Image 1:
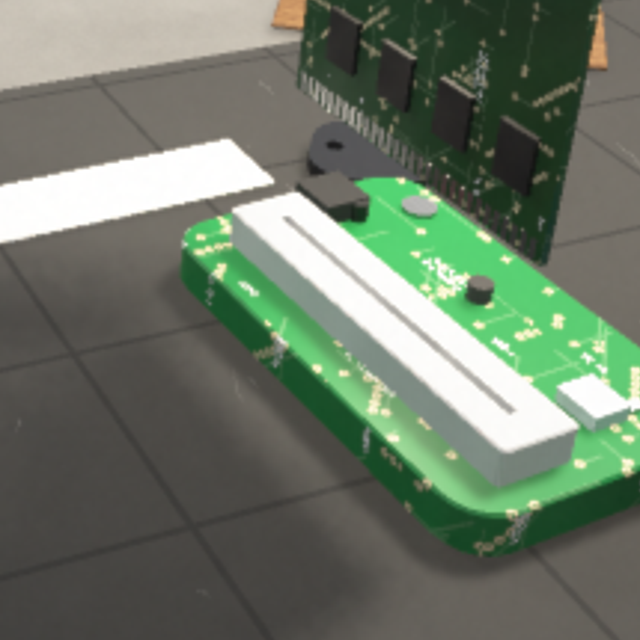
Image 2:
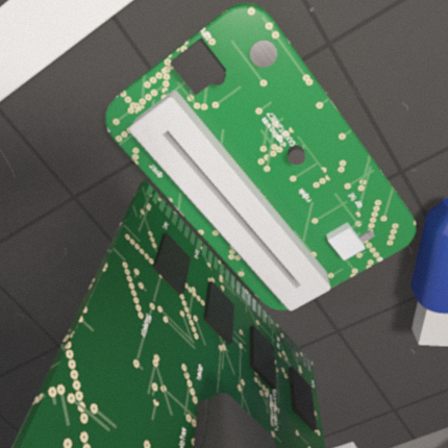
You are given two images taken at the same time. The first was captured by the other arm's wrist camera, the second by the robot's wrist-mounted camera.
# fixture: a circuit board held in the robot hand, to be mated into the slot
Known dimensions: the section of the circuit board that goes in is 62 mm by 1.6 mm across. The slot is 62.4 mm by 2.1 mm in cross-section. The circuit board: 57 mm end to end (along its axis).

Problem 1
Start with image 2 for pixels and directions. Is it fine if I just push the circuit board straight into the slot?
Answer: Yes. It's lined up and straight, so guide it straight in.
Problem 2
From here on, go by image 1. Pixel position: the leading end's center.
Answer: (410, 168)
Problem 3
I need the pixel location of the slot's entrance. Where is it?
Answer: (388, 306)
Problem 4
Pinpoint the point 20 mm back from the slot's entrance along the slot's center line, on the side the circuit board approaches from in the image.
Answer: (404, 206)
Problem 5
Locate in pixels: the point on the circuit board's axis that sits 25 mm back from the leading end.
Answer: (431, 30)
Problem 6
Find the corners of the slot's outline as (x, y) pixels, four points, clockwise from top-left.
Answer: (281, 219), (290, 216), (516, 409), (506, 412)
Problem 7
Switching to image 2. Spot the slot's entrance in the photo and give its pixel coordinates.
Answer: (236, 214)
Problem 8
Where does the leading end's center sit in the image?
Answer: (232, 279)
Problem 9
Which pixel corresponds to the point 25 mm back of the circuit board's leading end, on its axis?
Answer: (227, 376)
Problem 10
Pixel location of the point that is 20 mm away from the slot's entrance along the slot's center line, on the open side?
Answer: (233, 259)
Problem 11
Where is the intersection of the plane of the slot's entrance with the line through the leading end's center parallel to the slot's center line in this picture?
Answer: (236, 214)
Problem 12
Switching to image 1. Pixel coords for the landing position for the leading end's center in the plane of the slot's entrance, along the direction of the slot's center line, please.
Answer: (388, 306)
